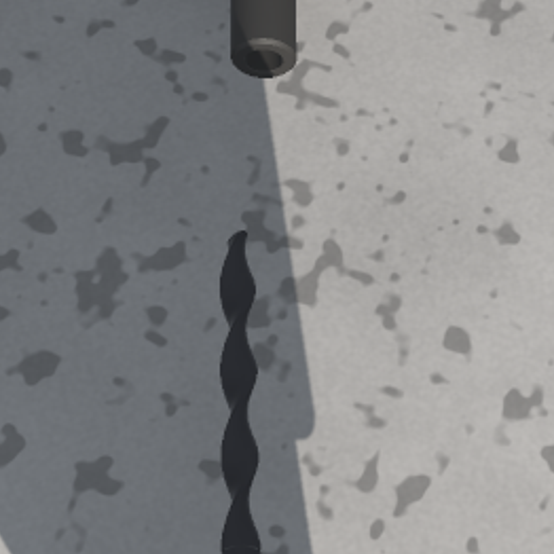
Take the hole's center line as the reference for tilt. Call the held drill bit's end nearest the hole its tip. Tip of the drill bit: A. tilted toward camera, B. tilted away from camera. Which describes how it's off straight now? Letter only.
B
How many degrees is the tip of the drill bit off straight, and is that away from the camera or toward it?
2°, away from the camera
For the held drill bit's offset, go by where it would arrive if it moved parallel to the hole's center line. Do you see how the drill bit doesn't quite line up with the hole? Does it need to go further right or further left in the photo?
It needs to go further right.
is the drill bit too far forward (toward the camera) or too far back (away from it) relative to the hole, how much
too far back, 0.7 mm
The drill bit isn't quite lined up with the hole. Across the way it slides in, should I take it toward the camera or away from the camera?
toward
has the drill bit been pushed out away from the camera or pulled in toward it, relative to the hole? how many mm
pushed out away from the camera, 0.7 mm
